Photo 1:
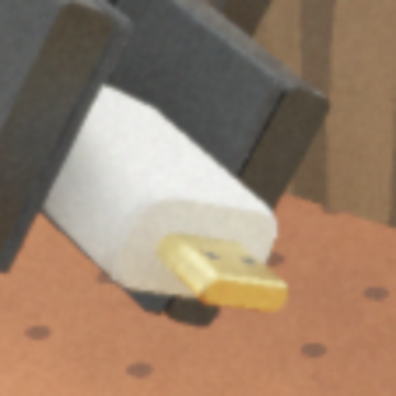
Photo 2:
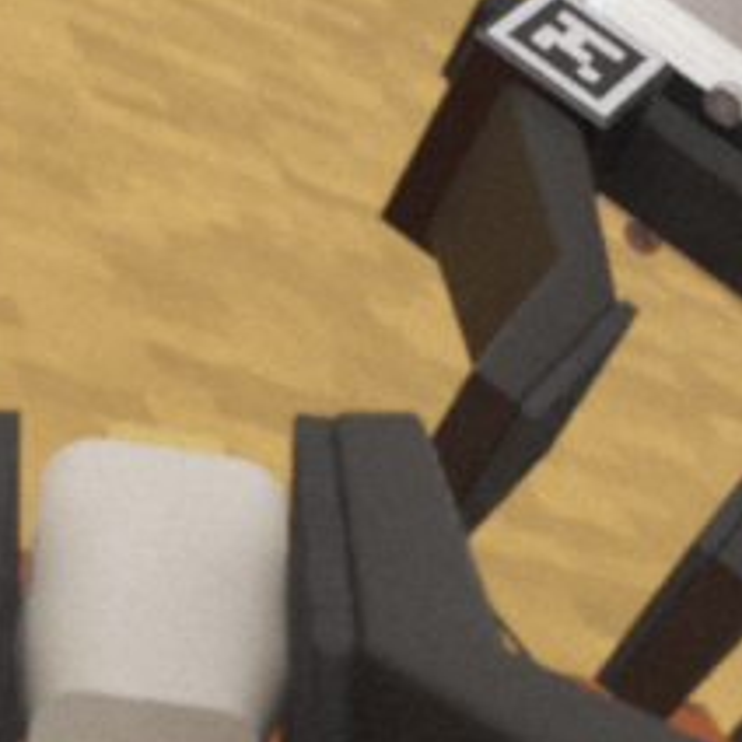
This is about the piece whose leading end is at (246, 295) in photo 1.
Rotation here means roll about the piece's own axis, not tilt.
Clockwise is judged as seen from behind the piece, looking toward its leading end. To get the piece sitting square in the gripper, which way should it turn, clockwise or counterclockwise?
counterclockwise
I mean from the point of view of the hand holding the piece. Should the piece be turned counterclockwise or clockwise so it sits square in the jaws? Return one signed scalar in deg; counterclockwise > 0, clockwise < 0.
+7
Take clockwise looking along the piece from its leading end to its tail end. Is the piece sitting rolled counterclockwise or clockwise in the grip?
counterclockwise
